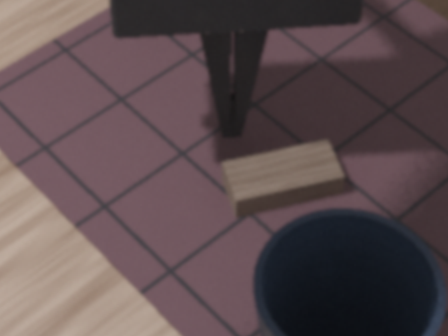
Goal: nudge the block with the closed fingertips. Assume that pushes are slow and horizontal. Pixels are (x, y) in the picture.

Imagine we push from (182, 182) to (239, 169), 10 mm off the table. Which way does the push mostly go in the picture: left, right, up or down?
right

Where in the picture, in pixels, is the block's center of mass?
(282, 178)

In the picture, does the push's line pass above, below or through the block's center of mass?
Above it

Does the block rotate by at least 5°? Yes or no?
Yes
